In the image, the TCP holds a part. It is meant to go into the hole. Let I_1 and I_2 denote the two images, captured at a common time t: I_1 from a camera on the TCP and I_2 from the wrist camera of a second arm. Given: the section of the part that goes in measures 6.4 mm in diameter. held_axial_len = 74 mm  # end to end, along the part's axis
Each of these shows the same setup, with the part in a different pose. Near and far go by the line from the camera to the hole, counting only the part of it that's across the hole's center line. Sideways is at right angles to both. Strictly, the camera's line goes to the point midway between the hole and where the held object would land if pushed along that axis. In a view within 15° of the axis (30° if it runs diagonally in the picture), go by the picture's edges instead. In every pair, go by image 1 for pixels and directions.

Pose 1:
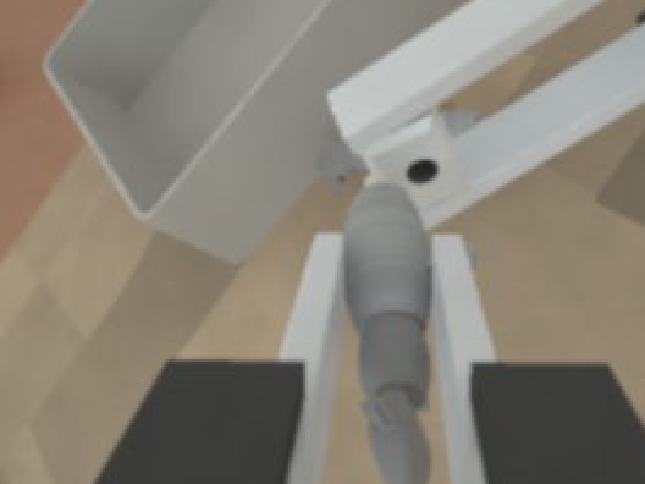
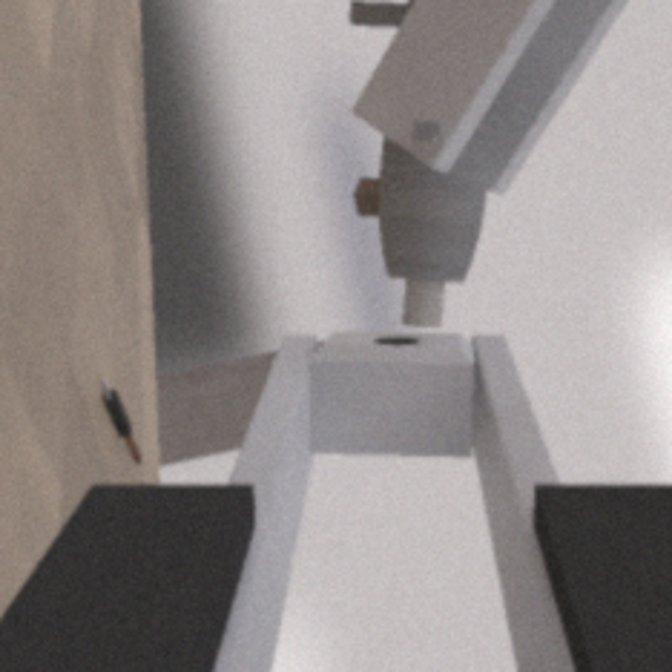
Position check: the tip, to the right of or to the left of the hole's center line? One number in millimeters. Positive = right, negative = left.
-9.3

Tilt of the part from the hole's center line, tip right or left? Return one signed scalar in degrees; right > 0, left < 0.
+5.9

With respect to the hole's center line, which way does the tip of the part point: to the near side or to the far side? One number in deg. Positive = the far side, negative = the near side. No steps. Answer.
+2.5
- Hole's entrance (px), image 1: x=422, y=171
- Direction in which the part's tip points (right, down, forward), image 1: [-0.05, -0.72, 0.69]

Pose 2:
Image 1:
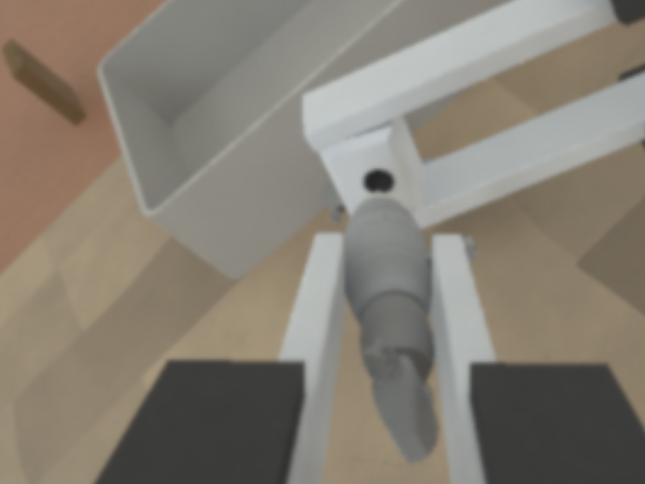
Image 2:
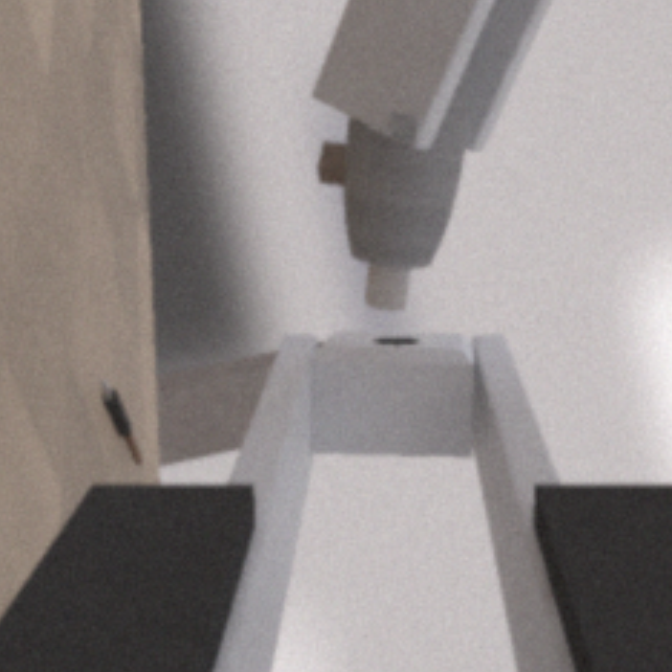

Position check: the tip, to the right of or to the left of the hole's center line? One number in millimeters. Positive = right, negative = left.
-0.1

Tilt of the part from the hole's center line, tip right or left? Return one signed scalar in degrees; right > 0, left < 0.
-4.6

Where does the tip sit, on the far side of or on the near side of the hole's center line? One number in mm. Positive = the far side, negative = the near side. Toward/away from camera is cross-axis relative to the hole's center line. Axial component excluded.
+2.1

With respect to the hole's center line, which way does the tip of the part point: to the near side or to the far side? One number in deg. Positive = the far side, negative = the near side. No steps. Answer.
+9.7
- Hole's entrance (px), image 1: x=378, y=182
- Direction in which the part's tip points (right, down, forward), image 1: [-0.07, -0.54, 0.84]

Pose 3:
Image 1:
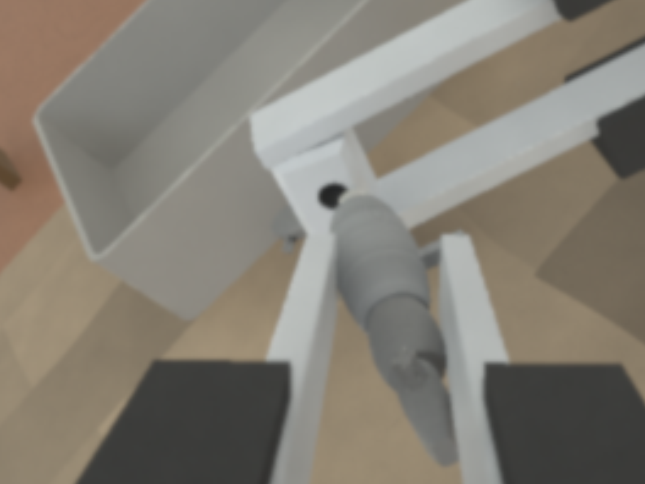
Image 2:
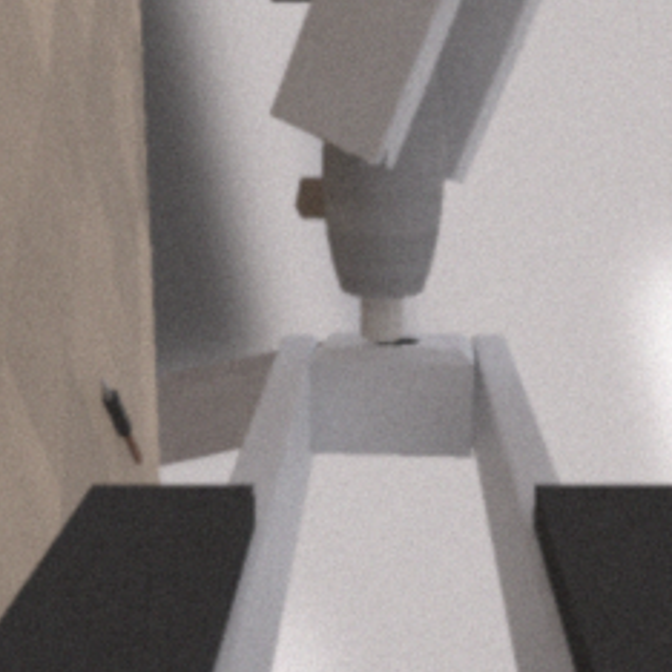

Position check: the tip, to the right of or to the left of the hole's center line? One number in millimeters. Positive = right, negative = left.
+4.2

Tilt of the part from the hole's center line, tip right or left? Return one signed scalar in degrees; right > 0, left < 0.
-7.9

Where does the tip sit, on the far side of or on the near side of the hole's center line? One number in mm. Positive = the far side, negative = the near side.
+0.7

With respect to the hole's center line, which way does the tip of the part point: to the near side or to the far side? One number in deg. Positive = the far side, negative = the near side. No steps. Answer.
+3.8
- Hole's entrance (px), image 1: x=334, y=196
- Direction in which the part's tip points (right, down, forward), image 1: [-0.22, -0.56, 0.80]

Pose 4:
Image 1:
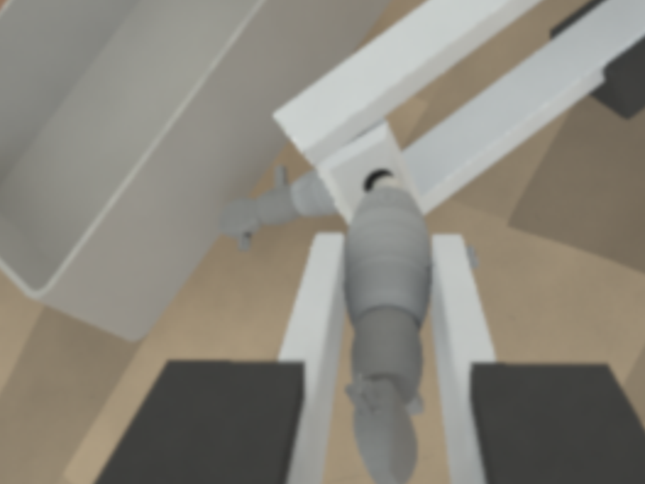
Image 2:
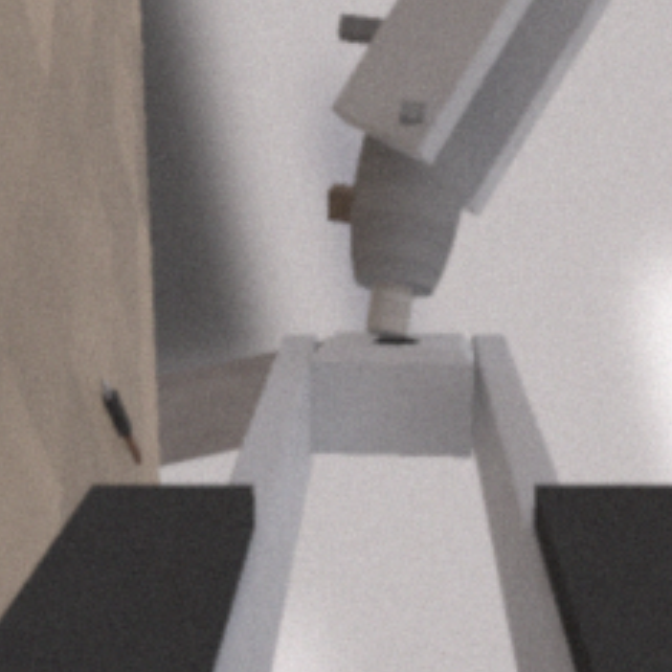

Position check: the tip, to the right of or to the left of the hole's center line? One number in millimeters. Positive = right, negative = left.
+1.1

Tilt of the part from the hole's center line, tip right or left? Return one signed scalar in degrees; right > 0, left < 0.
+19.9

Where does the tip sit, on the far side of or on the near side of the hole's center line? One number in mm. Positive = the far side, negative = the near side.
+1.6
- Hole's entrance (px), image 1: x=378, y=182
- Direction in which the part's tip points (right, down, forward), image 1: [0.01, -0.67, 0.74]

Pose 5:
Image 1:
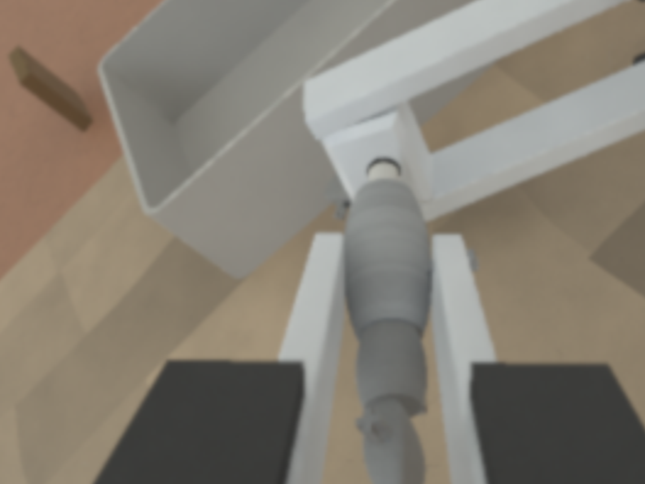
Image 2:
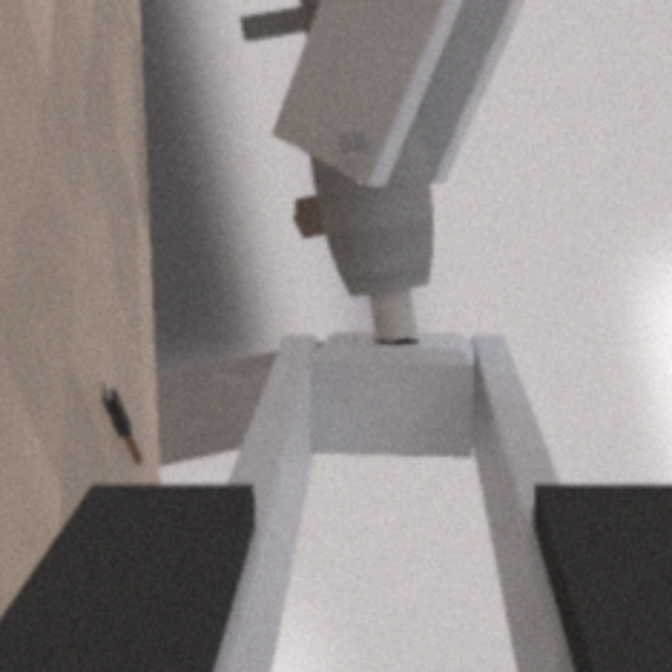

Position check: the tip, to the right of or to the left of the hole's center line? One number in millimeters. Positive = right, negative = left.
-0.1

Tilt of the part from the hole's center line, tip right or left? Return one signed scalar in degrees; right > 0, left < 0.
-2.3

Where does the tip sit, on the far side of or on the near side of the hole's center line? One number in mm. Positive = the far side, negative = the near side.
0.0

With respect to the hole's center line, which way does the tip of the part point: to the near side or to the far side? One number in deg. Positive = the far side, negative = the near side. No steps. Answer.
-9.3
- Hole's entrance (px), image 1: x=383, y=171
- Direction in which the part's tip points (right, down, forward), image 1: [-0.03, -0.78, 0.62]
